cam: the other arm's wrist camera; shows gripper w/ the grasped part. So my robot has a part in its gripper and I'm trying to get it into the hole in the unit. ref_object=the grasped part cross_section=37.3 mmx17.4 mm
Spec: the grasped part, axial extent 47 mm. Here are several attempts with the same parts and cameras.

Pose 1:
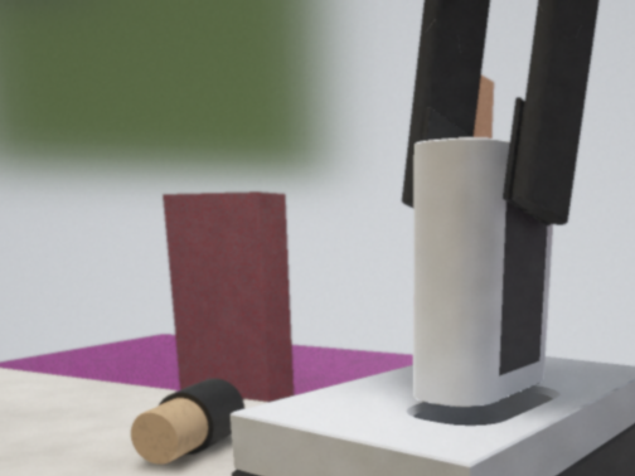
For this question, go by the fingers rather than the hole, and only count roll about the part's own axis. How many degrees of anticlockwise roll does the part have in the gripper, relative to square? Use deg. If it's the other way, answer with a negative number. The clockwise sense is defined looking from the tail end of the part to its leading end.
0

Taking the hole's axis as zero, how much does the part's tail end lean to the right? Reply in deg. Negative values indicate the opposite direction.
0

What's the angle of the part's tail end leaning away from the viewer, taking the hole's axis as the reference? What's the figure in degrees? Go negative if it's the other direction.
0

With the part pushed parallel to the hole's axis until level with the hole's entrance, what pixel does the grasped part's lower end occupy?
(481, 396)

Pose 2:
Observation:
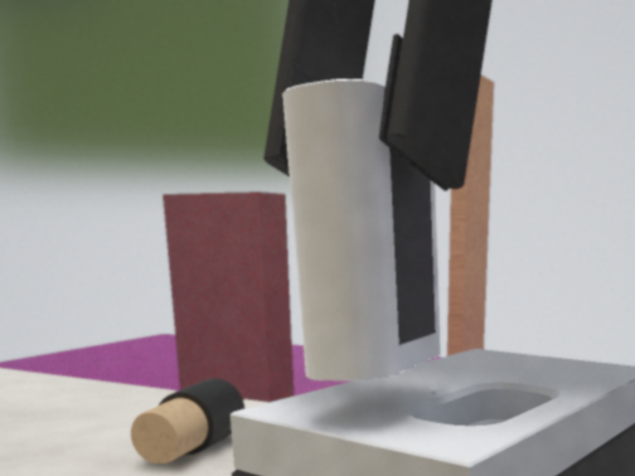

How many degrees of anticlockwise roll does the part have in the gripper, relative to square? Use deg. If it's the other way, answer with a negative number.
+14

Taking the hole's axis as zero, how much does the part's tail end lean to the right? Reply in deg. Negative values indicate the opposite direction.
-3

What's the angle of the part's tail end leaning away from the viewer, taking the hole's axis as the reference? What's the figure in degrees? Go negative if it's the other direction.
+2

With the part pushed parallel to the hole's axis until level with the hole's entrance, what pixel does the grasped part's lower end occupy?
(378, 407)

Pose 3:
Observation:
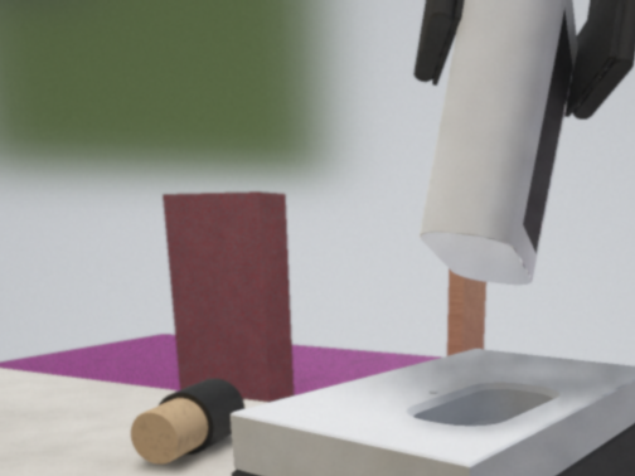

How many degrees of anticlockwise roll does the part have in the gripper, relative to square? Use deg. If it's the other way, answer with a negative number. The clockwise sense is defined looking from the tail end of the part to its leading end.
-25

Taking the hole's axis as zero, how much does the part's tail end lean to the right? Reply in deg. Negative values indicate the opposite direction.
+9

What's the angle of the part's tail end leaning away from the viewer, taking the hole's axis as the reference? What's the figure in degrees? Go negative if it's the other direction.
+15

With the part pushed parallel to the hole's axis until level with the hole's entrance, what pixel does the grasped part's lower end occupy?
(474, 405)

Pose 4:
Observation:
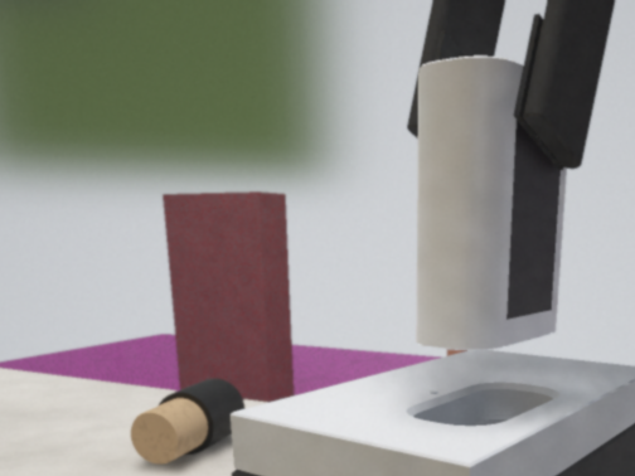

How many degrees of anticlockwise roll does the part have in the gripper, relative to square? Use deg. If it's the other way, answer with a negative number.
0

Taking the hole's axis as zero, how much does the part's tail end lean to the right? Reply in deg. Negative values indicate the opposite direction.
0

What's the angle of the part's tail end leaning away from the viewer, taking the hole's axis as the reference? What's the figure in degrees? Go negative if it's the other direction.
0

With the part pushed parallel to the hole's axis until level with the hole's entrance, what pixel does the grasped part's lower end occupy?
(486, 401)

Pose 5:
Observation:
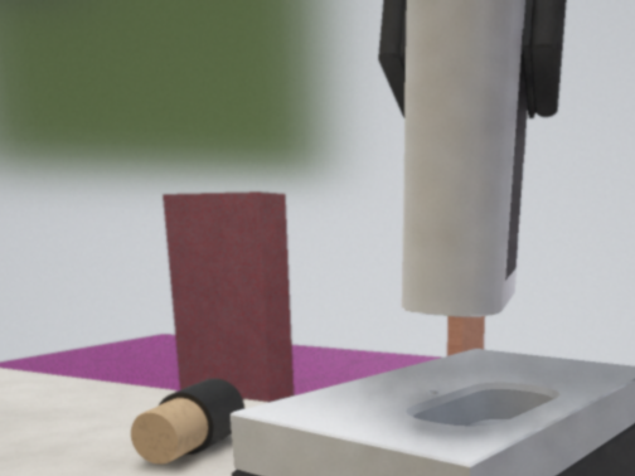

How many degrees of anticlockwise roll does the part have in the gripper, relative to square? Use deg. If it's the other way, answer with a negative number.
0

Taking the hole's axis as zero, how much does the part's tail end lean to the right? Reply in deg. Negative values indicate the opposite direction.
+1

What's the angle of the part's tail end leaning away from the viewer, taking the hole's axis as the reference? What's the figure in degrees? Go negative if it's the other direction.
-3

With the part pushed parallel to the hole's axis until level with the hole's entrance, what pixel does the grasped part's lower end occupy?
(459, 412)

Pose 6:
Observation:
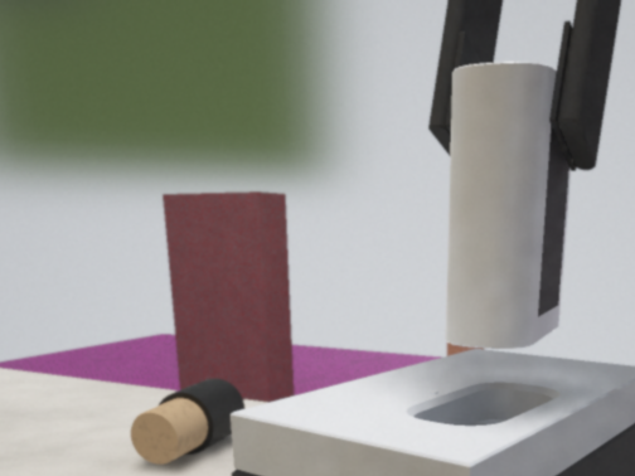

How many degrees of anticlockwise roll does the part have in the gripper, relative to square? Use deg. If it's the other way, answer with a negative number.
+2

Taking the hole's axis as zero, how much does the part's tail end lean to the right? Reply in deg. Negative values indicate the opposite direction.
0

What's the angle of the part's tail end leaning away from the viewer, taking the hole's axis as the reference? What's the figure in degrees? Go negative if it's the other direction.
-1

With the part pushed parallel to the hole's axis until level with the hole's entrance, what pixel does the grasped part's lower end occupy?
(502, 396)

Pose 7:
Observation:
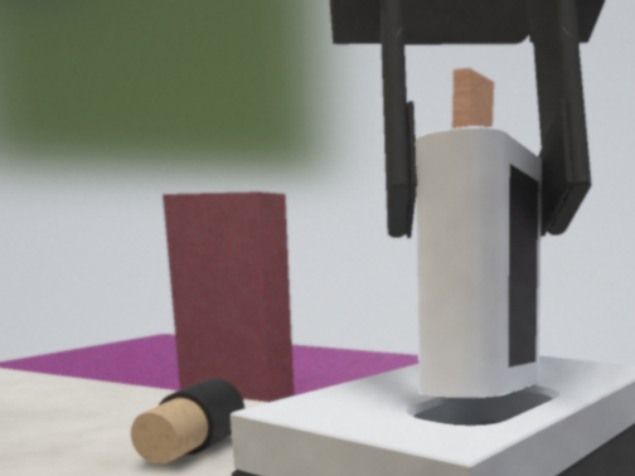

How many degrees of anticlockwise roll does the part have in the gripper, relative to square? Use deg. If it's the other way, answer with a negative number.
-29

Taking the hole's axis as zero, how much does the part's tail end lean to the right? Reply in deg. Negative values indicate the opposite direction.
-2

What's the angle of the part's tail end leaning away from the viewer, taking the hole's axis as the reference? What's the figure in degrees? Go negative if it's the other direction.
+7

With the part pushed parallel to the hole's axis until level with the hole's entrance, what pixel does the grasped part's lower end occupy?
(482, 399)

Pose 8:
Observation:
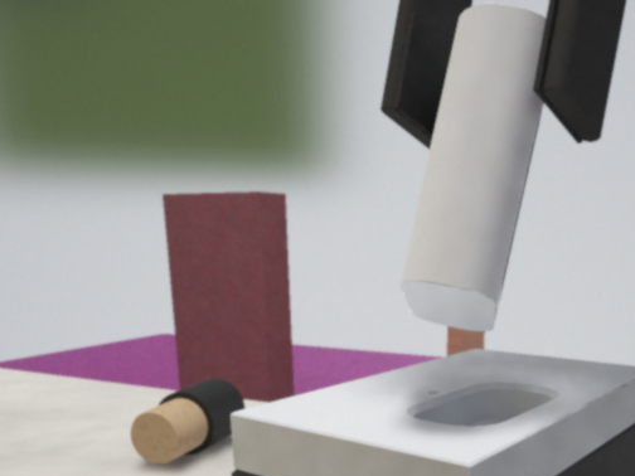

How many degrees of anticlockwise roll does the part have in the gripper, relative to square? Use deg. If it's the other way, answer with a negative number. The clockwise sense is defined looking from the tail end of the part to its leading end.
+27

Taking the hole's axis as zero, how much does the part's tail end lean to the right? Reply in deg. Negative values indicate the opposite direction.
+11

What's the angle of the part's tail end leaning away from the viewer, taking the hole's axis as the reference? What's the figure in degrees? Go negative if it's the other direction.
+18

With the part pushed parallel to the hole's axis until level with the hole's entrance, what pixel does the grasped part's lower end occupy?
(447, 409)
